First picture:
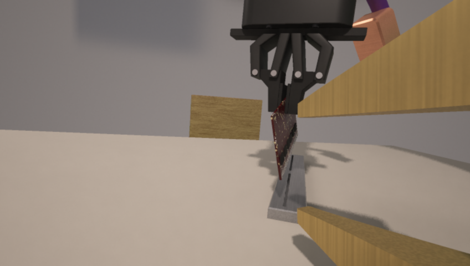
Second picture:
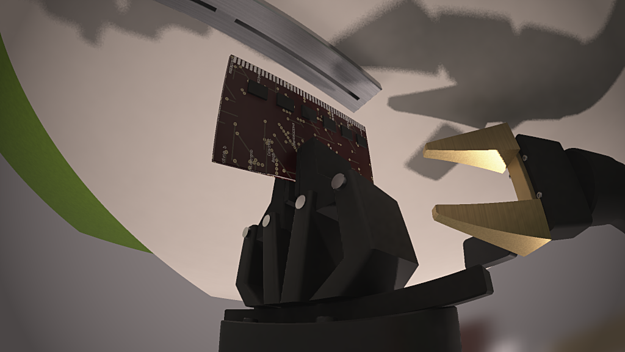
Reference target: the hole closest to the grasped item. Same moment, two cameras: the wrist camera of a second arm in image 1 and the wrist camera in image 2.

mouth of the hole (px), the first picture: (287, 186)
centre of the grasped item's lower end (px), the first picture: (290, 153)
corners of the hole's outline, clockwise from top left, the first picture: (288, 173), (290, 174), (286, 205), (282, 205)
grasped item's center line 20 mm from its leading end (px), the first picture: (287, 131)
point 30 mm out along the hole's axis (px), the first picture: (290, 154)
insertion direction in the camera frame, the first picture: [-0.07, 0.99, 0.13]
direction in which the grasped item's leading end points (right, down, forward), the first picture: [0.17, 0.94, 0.29]
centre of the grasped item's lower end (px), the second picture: (311, 96)
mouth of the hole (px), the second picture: (302, 60)
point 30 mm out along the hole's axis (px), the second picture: (300, 86)
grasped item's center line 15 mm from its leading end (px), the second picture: (313, 121)
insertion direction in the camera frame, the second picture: [0.01, -0.81, 0.59]
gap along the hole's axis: 32.0 mm
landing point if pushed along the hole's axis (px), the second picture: (312, 67)
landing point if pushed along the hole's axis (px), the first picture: (286, 189)

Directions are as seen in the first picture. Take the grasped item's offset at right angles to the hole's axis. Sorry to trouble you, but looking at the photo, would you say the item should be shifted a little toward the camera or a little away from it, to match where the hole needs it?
away

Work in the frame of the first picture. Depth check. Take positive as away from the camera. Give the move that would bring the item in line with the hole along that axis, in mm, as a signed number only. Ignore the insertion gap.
+7.2

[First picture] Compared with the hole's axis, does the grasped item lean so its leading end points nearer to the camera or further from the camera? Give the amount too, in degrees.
13 degrees further

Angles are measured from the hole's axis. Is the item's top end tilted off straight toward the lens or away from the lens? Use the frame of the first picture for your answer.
Toward the lens, 13 degrees.

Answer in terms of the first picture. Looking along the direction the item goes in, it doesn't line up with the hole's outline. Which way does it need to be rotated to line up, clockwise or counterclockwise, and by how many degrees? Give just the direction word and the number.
counterclockwise 6

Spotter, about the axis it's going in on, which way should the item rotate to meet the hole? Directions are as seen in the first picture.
Counterclockwise

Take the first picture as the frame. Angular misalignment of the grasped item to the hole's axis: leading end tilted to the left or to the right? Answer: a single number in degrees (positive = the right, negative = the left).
+11

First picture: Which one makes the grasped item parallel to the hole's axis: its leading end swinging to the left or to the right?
left

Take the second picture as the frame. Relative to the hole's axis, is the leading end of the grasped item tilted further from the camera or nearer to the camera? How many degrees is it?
17 degrees nearer

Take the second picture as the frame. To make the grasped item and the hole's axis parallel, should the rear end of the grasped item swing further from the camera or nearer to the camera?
nearer

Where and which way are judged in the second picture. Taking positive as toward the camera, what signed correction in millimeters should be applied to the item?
+4.4 mm

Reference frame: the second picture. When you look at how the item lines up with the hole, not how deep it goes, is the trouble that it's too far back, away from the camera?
Yes
